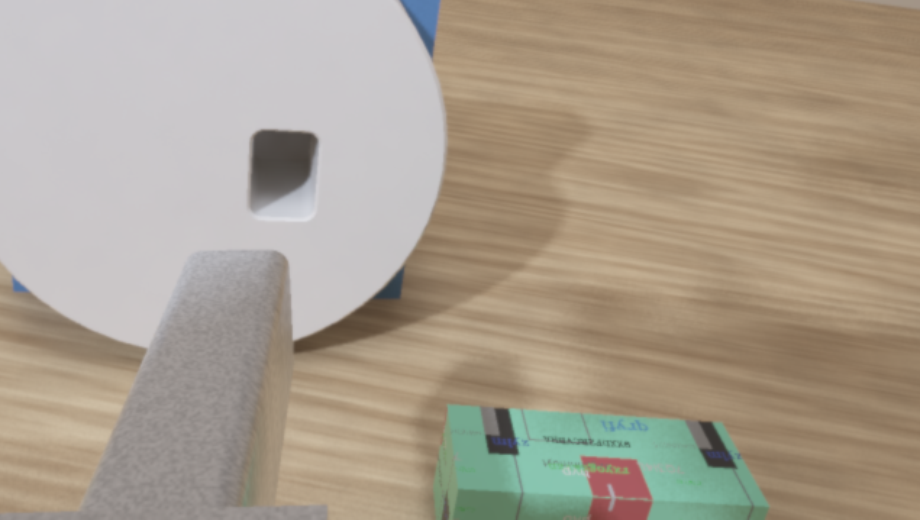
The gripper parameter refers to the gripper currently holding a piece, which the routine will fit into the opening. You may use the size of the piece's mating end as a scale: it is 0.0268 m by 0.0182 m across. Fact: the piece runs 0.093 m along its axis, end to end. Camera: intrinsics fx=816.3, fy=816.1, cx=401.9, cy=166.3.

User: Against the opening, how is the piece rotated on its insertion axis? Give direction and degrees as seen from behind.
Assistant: Anticlockwise 5.8°
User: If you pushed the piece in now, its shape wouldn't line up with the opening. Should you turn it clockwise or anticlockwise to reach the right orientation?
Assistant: Turn it clockwise.
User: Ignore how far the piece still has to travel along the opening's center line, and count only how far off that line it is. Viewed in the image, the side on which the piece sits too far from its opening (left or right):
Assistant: Left
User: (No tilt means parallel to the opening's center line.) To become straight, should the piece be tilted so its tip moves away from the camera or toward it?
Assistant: It should be tilted so its tip moves toward the camera.
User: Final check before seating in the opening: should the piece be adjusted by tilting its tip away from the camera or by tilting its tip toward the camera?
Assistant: It should be adjusted by tilting its tip 3.2° toward the camera.
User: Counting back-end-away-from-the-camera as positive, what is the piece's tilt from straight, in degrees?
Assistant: -3.2 degrees
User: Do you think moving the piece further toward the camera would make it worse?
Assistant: Yes
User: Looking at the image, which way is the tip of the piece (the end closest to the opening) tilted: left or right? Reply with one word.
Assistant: right
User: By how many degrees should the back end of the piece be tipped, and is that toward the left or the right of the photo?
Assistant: 5.7°, toward the right.
